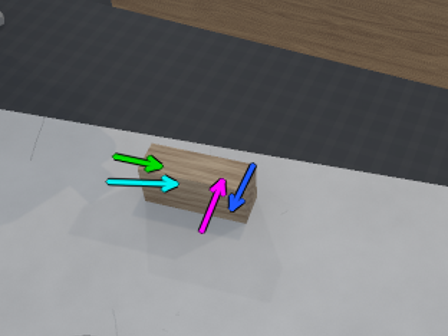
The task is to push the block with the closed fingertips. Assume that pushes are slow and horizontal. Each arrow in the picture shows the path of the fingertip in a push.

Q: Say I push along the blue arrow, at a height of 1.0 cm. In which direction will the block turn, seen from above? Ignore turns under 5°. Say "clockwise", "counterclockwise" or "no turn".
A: clockwise
